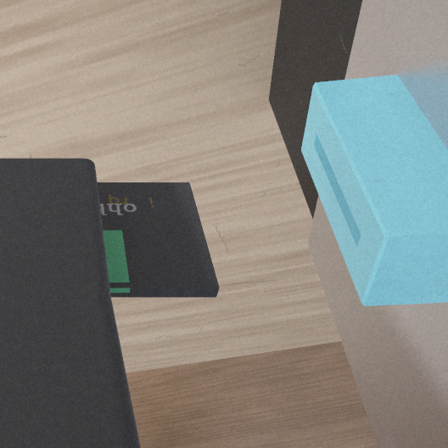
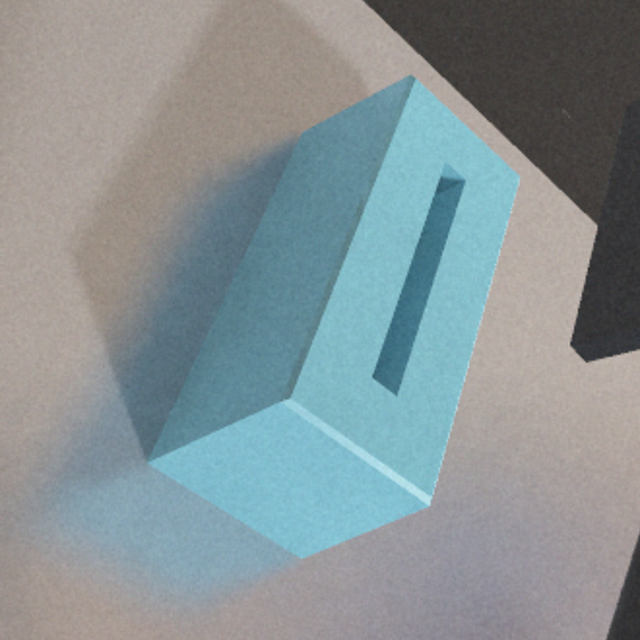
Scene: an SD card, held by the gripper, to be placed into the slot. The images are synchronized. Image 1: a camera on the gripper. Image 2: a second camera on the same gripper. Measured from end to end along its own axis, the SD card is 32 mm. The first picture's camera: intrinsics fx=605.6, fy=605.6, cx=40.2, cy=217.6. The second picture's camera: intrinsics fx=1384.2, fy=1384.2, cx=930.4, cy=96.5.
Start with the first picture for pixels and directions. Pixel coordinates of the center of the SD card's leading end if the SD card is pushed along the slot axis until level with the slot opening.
[346, 226]
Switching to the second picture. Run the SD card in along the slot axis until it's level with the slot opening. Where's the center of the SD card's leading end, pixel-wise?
[384, 326]
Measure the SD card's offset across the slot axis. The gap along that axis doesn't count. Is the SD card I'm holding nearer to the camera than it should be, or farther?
It's nearer than it should be.
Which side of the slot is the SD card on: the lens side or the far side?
the lens side
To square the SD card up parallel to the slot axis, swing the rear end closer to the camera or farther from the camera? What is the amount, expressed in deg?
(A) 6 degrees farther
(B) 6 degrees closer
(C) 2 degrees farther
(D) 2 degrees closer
D
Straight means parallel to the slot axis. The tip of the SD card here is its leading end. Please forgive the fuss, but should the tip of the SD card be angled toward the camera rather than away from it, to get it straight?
No
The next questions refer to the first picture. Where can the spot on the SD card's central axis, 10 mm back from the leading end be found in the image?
[140, 235]
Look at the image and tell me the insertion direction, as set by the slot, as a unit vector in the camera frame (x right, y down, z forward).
[0.99, -0.07, -0.15]
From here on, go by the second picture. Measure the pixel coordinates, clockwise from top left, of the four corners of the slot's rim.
[445, 161], [466, 180], [397, 396], [371, 377]
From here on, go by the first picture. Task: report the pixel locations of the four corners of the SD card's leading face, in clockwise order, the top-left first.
[190, 182], [220, 287], [217, 297], [188, 191]
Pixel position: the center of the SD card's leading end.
[202, 235]
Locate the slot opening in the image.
[335, 185]
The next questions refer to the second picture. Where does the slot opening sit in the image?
[423, 270]
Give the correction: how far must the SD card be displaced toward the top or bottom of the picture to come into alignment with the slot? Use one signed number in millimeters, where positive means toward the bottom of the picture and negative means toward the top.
-3 mm
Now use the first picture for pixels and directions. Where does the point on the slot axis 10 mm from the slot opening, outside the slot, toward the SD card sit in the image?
[270, 190]
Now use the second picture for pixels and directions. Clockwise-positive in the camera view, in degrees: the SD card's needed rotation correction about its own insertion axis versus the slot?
2°
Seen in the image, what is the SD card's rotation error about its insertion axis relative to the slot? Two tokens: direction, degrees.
anticlockwise 2
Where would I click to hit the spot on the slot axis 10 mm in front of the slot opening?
[515, 225]
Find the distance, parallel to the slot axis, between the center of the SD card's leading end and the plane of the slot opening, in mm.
22 mm
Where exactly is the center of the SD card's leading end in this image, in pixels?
[605, 223]
